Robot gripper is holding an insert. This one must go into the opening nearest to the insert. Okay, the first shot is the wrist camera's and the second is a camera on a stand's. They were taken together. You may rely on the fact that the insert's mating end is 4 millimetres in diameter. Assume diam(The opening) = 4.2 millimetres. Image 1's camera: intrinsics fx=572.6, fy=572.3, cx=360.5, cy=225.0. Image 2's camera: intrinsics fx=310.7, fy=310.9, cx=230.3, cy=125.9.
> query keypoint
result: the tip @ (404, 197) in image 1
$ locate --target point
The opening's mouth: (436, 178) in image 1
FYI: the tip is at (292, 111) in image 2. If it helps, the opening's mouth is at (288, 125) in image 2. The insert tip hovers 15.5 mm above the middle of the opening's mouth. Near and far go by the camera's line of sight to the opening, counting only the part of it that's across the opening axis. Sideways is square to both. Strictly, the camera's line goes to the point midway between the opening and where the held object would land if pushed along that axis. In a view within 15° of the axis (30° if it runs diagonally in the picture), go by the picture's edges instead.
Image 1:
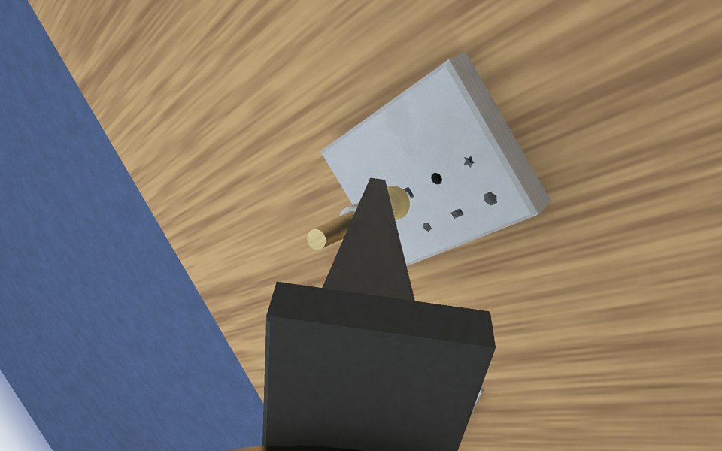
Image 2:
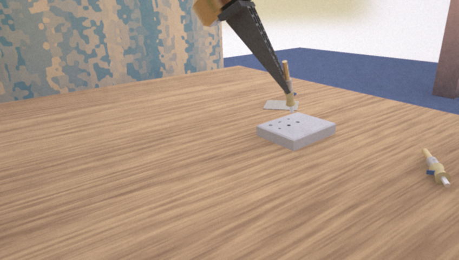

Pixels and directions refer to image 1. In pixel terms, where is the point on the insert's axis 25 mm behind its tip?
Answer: (376, 210)
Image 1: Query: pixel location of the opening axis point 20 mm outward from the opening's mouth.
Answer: (406, 200)
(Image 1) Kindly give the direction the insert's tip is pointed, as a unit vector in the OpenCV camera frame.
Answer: [0.40, -0.20, 0.89]
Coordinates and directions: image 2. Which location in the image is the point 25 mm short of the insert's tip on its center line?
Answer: (289, 93)
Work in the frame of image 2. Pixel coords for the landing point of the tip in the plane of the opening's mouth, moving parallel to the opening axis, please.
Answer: (291, 124)
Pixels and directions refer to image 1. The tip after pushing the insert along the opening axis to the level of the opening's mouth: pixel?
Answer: (428, 181)
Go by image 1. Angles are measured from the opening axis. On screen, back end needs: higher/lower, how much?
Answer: Lower, 4°
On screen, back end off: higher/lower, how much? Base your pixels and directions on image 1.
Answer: Higher, 4°
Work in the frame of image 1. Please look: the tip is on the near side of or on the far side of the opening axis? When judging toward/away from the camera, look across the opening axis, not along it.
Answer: Far side
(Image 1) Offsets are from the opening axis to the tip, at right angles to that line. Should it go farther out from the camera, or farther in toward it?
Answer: Farther in toward the camera, 4 mm.
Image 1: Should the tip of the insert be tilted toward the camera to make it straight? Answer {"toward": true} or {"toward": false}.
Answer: {"toward": true}
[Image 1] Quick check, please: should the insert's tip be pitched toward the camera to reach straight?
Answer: Yes
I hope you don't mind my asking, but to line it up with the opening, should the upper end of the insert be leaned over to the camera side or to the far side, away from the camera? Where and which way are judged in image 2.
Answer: Far side
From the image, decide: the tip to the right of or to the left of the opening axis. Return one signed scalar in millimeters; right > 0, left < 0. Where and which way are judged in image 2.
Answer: +3
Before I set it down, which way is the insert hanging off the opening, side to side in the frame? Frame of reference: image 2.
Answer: Right
